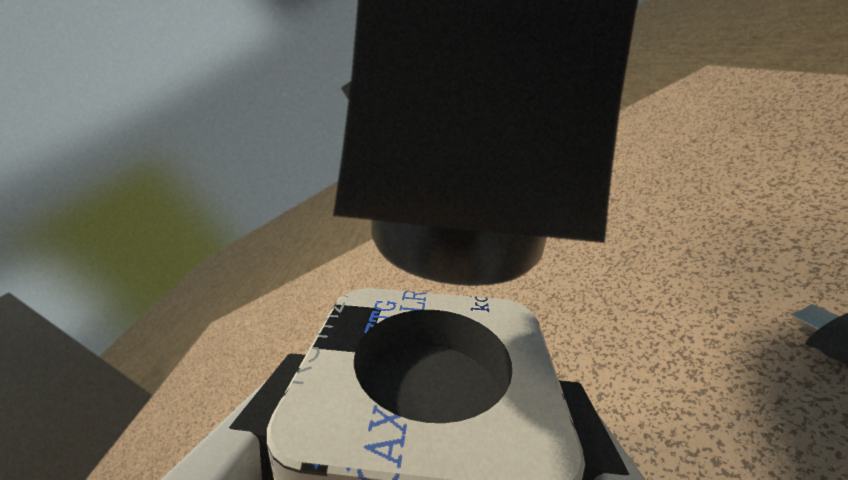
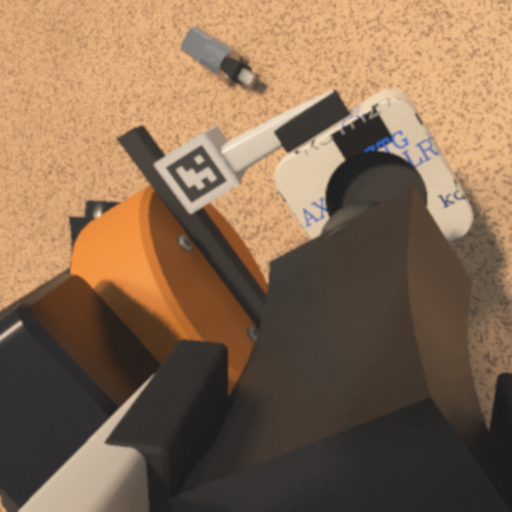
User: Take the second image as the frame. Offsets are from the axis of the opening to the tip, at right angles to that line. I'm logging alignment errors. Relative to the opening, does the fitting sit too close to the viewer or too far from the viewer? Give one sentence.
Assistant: It sits too far from the viewer.

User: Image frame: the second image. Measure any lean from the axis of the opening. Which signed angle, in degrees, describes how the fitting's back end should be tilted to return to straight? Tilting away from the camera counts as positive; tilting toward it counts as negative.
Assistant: -3°
